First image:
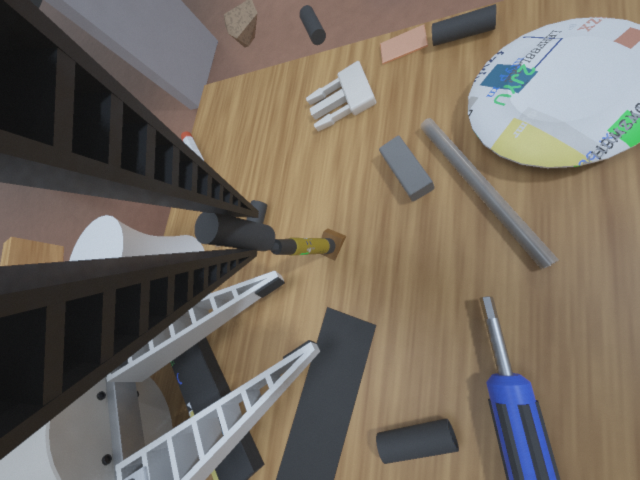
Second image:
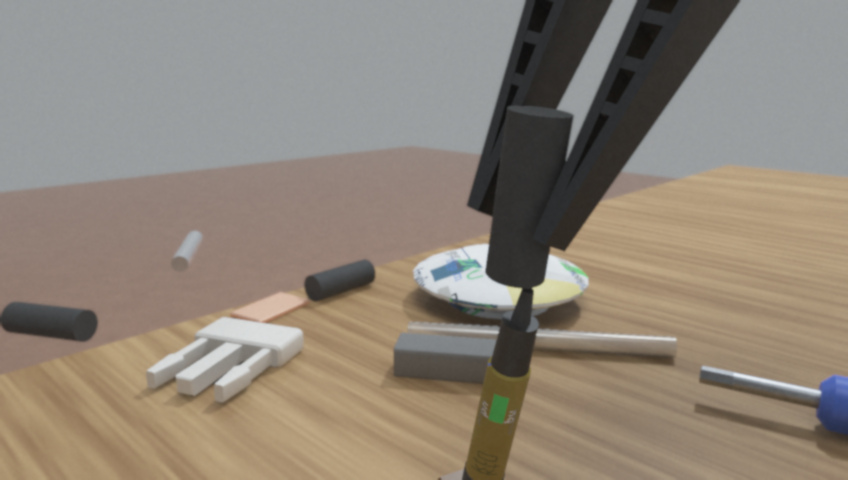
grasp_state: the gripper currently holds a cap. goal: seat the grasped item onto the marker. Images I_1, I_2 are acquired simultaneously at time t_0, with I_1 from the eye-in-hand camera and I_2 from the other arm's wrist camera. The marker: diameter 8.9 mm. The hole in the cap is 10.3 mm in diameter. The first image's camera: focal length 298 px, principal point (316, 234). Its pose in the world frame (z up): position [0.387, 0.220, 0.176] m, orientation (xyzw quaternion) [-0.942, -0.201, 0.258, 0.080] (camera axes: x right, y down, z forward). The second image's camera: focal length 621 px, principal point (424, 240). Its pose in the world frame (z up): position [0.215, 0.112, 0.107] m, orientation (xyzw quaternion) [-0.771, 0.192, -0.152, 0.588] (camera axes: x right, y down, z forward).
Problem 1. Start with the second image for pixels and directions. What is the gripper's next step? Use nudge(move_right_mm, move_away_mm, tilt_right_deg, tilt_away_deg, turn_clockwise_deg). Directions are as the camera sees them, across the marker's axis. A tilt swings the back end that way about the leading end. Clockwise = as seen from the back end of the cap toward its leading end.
nudge(3.4, -2.8, 4, -6, 0)
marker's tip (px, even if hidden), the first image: (264, 247)
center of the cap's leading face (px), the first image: (264, 238)
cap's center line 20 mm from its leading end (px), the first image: (235, 232)
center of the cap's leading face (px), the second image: (514, 276)
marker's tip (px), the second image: (527, 289)
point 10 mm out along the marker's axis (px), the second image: (537, 248)
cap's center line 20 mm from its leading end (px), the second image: (528, 187)
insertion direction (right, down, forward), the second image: [-0.12, 0.88, 0.46]
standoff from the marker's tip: 0.9 mm
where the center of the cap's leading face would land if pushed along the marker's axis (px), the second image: (513, 279)
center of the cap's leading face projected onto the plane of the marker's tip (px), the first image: (266, 238)
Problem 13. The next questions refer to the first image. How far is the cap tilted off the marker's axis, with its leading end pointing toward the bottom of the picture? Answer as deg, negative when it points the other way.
6
